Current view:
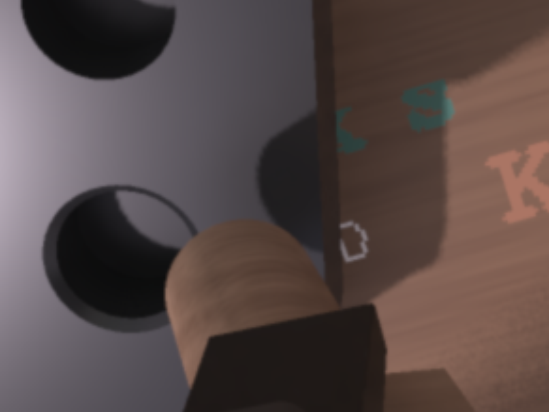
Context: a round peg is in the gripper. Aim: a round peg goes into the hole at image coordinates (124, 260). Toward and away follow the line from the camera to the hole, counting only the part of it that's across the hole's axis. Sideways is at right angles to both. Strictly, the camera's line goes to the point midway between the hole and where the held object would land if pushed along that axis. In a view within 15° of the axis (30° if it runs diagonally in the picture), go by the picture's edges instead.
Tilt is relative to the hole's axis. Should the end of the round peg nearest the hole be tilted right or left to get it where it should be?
right

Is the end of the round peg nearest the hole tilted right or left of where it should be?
left

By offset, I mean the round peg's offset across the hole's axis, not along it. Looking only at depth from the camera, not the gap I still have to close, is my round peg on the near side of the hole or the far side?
It's on the near side.

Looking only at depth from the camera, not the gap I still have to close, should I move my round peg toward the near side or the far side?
Toward the far side.

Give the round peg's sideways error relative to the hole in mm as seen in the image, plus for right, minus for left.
+18 mm

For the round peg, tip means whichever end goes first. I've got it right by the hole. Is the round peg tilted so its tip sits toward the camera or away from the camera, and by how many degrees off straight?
Tip away from the camera, 11°
